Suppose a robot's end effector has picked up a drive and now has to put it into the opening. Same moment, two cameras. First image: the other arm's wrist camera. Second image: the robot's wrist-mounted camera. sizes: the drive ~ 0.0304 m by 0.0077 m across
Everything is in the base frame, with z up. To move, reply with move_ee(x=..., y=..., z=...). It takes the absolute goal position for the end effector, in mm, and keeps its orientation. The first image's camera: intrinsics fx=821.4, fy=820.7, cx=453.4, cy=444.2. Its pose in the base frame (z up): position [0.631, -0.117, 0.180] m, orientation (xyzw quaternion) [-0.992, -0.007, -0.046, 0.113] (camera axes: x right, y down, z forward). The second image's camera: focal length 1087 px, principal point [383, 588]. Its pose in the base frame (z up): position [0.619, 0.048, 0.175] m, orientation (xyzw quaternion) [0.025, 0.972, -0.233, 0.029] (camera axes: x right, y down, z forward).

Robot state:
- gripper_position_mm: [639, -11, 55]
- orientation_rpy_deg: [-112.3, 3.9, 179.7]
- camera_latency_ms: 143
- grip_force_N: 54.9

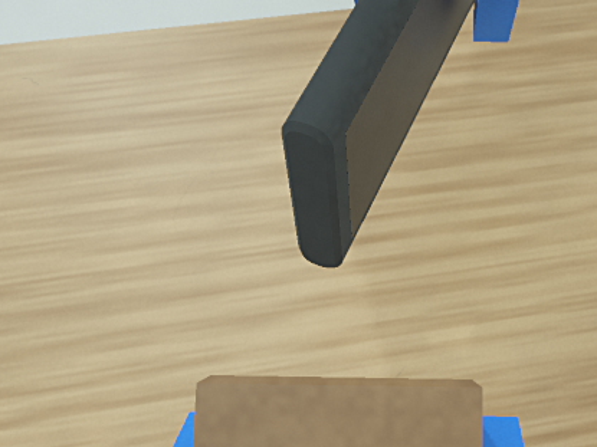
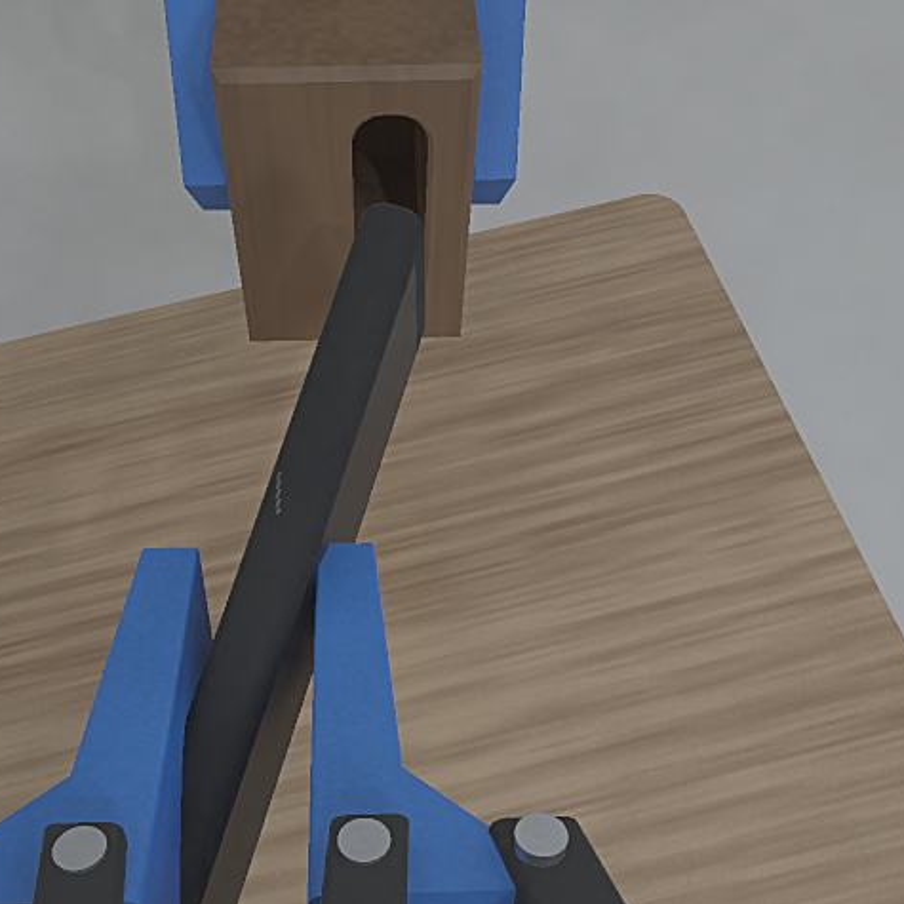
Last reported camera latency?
143 ms
